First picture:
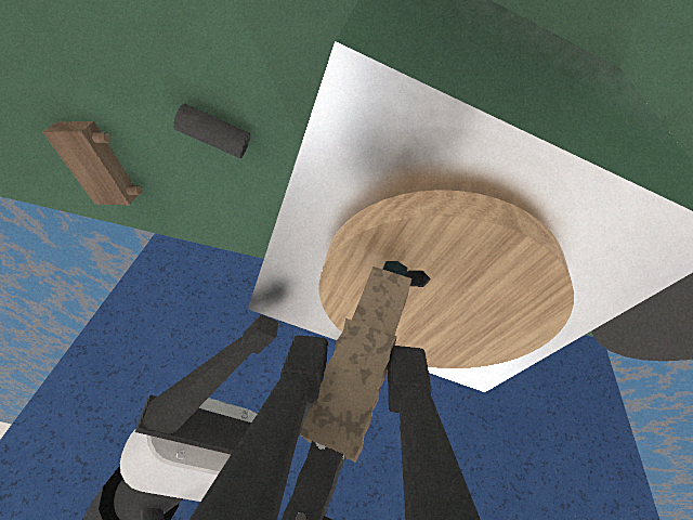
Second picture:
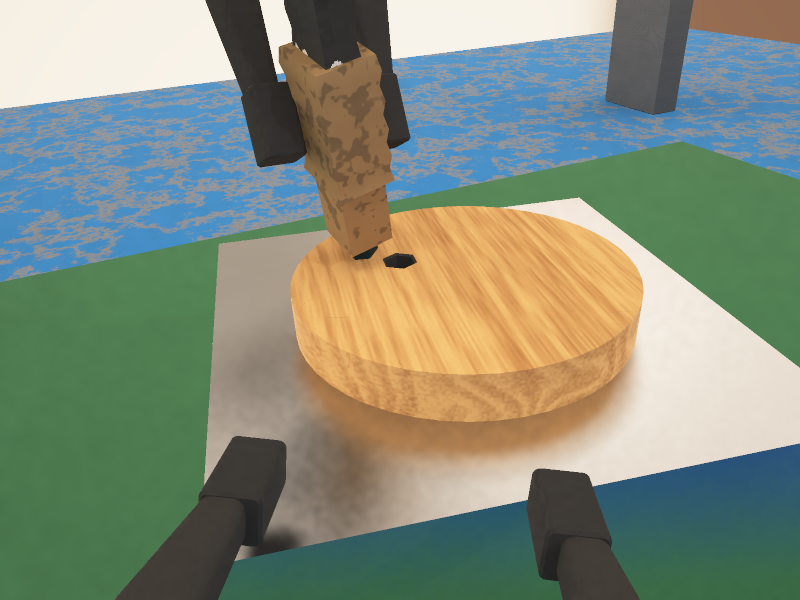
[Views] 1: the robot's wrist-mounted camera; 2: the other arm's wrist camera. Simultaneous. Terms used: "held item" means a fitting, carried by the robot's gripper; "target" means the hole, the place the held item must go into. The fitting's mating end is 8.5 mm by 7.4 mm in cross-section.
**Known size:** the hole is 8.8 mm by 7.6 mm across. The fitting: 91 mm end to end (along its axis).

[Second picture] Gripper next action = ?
Swing the fitting's tail end 4° right and 16° farther from the camera, pivoting on its tip. Roll it 19° clockwise, as seen from its tail end. Move the fitting 9.9 mm right and 2.8 mm closer to the camera. Then slide it straight in.

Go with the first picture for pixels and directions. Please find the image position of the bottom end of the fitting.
(396, 267)

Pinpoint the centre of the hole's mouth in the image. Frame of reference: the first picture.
(416, 278)

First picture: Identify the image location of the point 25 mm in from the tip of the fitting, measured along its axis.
(370, 337)

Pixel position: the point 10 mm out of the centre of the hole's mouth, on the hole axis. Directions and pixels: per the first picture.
(414, 302)

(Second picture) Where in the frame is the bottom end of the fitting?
(362, 250)

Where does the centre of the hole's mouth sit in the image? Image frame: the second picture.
(399, 260)

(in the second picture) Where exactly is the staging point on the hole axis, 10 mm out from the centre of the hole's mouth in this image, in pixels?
(398, 226)

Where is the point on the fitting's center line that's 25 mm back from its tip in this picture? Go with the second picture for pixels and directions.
(348, 175)

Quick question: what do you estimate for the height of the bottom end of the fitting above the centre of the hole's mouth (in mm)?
2.4

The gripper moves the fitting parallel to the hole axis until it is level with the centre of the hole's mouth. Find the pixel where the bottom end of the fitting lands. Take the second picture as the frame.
(363, 258)

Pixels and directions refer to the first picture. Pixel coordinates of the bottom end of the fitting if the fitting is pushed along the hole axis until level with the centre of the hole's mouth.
(397, 261)

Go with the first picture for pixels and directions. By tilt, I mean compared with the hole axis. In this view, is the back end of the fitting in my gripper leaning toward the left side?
Yes

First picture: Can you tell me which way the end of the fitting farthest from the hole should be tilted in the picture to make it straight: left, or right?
Right
